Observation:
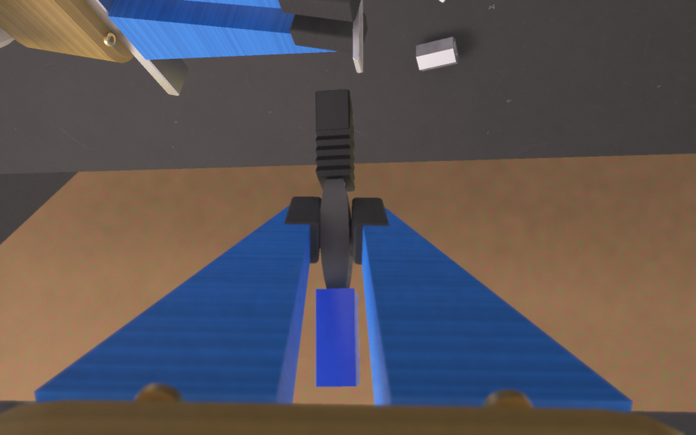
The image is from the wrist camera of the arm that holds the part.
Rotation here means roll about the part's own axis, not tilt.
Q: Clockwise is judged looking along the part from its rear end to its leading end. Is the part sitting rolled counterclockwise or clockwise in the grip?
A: counterclockwise
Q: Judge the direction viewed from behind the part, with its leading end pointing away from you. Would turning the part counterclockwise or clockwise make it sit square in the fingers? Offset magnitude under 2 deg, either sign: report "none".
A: clockwise
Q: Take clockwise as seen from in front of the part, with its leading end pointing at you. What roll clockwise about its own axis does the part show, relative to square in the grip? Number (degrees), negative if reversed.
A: 6
